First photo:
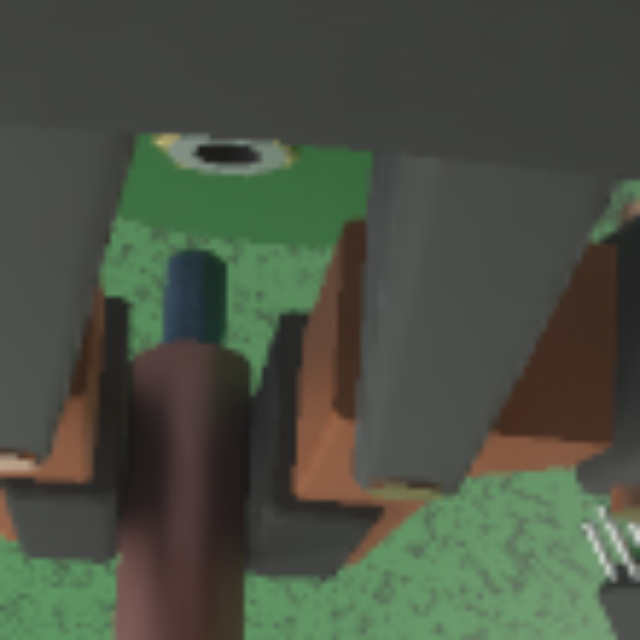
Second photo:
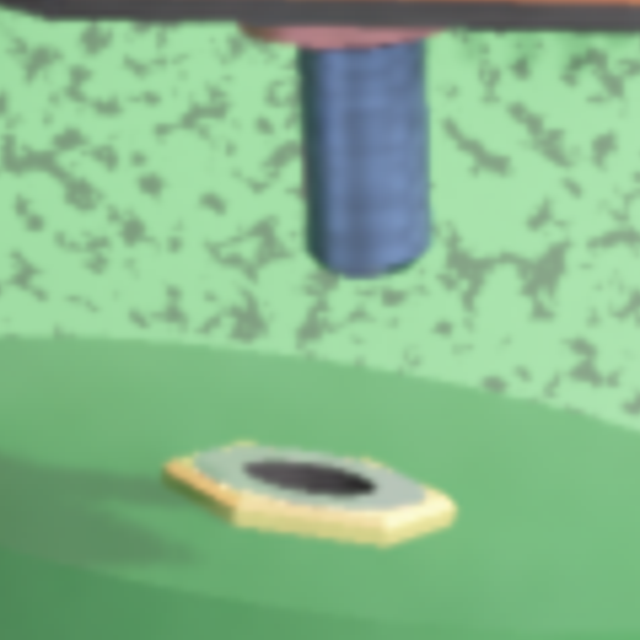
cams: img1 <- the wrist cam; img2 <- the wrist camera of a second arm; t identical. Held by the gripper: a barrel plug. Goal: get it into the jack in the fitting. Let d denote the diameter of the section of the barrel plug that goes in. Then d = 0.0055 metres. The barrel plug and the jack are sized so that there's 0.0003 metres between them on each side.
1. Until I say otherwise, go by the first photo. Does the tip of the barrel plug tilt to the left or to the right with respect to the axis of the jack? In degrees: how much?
1.1 degrees left
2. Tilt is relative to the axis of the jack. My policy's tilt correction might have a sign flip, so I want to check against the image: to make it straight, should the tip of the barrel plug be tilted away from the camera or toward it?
The tip should be tilted toward the camera.
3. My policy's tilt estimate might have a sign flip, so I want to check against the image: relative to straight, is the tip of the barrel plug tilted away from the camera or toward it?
The tip is tilted away from the camera.
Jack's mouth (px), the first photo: (227, 154)
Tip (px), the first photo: (197, 259)
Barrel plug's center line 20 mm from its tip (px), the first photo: (187, 465)
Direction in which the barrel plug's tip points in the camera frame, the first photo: [0.07, -0.96, 0.27]
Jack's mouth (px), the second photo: (309, 478)
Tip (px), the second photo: (369, 265)
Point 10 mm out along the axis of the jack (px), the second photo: (345, 260)
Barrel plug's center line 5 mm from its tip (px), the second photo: (365, 153)
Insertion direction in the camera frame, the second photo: [-0.11, 0.94, 0.33]
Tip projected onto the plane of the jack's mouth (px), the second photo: (331, 491)
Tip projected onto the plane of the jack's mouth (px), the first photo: (204, 150)
